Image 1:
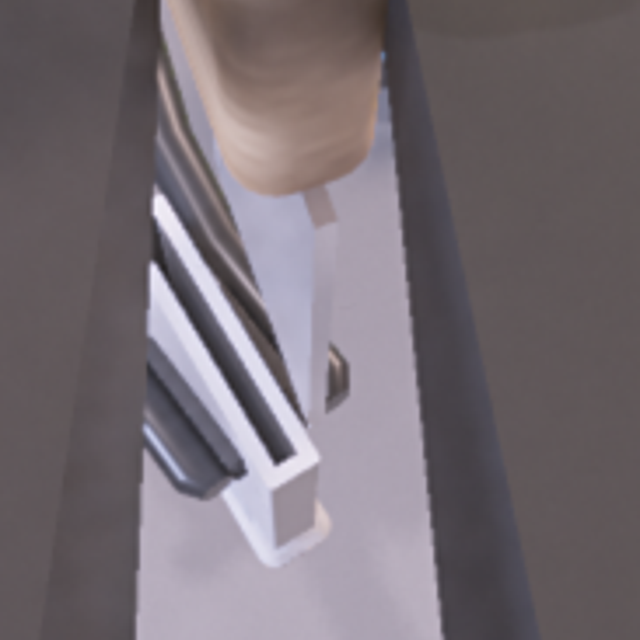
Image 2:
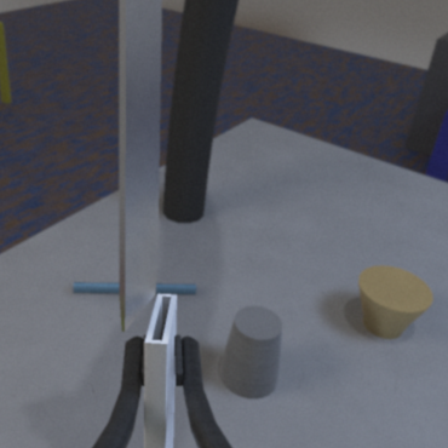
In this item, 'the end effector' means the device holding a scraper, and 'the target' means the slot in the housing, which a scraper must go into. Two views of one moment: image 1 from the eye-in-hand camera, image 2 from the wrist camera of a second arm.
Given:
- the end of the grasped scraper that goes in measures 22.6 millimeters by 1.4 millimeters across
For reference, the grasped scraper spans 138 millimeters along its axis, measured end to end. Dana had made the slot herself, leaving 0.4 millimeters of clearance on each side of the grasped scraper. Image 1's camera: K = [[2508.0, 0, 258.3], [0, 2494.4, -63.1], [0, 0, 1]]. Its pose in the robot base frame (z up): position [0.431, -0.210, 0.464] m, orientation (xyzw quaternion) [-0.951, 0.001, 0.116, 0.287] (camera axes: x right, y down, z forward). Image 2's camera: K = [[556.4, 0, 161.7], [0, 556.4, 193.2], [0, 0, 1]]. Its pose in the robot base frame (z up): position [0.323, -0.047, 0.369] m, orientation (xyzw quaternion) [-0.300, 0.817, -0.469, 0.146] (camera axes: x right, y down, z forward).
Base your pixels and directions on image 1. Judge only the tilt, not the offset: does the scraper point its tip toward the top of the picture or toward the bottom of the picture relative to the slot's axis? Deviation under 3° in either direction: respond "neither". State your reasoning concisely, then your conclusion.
Tip at (270, 306)
50 mm back along its center line: (262, 150)
If it were straight, that would be at (262, 150)
The difference has a component of 0.0 px toward the bottom of the picture
At about 15.02 px/mm, that's 0.0 / 15.02 = 0.0 mm
Its tail end leans asin(0.0 / 50) = 0° that way
Answer: neither
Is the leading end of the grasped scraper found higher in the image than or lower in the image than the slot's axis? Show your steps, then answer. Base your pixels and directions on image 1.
Tip at (270, 306), slot at (214, 339)
Gap along the axis ≈ 0.8 mm
Pushed straight in, it lands at (270, 308)
Its miss has a component of 30.5 px toward the top of the picture
Scale that way ≈ 11.89 px/mm
Offset = 30.5 / 11.89 = 2.6 mm
Answer: Higher
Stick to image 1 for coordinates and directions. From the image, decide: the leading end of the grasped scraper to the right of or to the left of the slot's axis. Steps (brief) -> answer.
Tip at (270, 306), slot at (214, 339)
Gap along the axis ≈ 0.8 mm
Pushed straight in, it lands at (270, 308)
Its miss has a component of 55.5 px right
Scale that way ≈ 12.04 px/mm
Offset = 55.5 / 12.04 = 4.6 mm
Answer: Right
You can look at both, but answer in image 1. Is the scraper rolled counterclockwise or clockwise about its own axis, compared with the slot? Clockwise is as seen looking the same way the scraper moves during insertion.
Clockwise
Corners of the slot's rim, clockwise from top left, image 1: (132, 227), (155, 214), (298, 454), (275, 468)
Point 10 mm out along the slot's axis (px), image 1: (210, 315)
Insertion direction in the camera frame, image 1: [0.01, 0.34, 0.94]
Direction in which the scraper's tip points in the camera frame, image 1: [0.01, 0.34, 0.94]
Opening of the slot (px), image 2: (162, 316)
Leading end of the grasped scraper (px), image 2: (139, 311)
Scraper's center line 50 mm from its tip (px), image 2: (141, 93)
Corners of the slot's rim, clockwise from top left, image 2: (162, 296), (171, 296), (162, 340), (151, 339)
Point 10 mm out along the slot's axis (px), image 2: (163, 275)
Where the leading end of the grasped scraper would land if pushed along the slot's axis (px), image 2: (139, 314)
